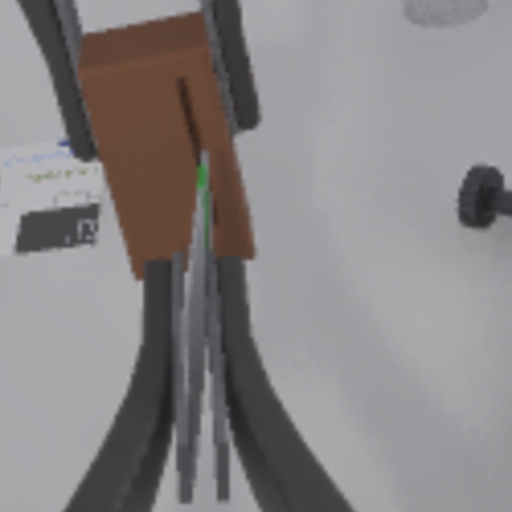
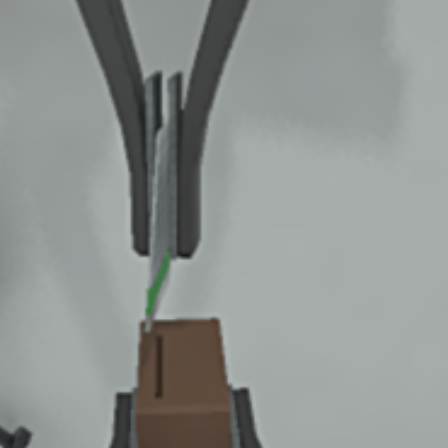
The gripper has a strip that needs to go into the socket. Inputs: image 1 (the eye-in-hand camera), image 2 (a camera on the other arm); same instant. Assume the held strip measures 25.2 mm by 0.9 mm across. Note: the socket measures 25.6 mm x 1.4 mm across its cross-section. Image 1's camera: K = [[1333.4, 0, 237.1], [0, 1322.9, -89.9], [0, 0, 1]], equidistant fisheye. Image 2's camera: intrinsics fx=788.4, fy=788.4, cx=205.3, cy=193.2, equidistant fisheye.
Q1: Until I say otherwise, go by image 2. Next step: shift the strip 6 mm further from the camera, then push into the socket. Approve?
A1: Not yet. That move goes the wrong way. Swing the strip's back end 5 degrees to the left, pivoting on its tip. Turn it 10 degrees anticlockwise, as seen from its back end. Shift the strip 6 mm nearer to the camera. Then push it straight in.

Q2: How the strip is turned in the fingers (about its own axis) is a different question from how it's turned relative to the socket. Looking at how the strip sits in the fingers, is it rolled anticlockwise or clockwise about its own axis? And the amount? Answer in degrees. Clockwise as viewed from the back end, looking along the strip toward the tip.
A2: 0 degrees
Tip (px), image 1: x=207, y=226
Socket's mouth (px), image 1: x=199, y=154
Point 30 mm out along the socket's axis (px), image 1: x=205, y=257
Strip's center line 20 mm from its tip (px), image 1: x=199, y=305
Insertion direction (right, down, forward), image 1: [-0.06, -0.28, 0.96]
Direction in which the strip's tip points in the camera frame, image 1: [0.04, -0.31, 0.95]
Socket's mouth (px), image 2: x=158, y=364
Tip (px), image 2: x=158, y=303
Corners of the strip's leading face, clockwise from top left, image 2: x=165, y=279, x=169, y=279, x=149, y=331, x=144, y=331
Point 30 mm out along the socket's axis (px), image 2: x=152, y=240
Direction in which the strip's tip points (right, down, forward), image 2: [-0.08, 0.94, 0.34]
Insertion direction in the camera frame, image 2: [0.02, 0.93, 0.36]
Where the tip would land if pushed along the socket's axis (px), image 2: x=160, y=350
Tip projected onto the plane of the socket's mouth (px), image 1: x=205, y=187
